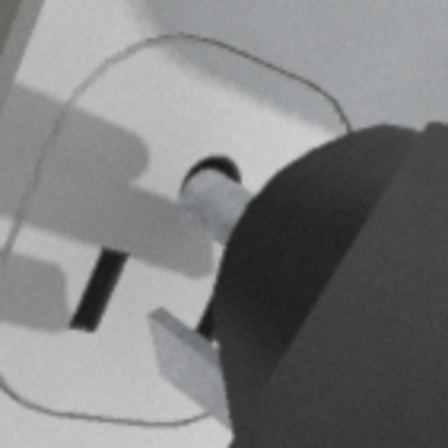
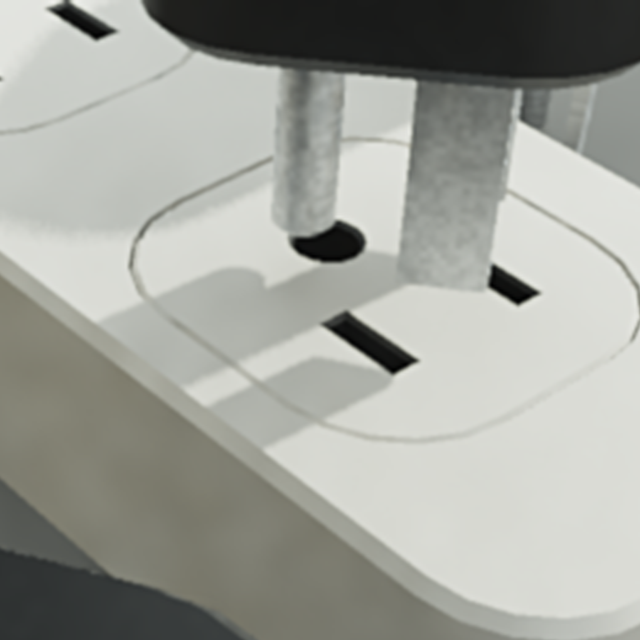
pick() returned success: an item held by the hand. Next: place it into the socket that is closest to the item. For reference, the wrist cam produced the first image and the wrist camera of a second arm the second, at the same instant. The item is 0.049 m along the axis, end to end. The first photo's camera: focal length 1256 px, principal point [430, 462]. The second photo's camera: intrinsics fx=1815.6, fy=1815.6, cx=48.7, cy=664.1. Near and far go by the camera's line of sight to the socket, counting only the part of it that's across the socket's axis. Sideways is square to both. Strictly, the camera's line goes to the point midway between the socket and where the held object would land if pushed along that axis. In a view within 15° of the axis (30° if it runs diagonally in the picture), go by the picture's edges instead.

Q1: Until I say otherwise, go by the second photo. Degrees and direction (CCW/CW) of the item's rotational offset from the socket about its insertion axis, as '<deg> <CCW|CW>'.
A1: 36 CCW
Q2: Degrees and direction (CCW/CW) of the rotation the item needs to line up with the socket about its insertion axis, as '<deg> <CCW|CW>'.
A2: 36 CW
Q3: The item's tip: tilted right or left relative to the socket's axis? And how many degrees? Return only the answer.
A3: 2° right
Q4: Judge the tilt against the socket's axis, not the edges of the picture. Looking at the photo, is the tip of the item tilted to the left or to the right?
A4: To the right.
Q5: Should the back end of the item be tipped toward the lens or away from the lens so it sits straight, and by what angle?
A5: Toward the lens, 3°
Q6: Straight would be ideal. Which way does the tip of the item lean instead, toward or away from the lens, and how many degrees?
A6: Toward the lens, 3°
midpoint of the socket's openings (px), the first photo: [182, 251]
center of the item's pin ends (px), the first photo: [211, 258]
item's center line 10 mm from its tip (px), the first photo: [283, 307]
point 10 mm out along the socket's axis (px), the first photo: [247, 306]
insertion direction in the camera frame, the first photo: [-0.64, -0.54, 0.55]
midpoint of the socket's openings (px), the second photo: [382, 276]
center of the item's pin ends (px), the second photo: [381, 231]
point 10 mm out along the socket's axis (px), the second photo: [399, 157]
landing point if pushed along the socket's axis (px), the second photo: [376, 267]
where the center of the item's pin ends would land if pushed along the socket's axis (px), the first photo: [191, 241]
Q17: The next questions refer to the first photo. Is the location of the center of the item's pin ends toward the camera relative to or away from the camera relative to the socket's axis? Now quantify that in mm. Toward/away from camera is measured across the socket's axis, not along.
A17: 0.1 mm away
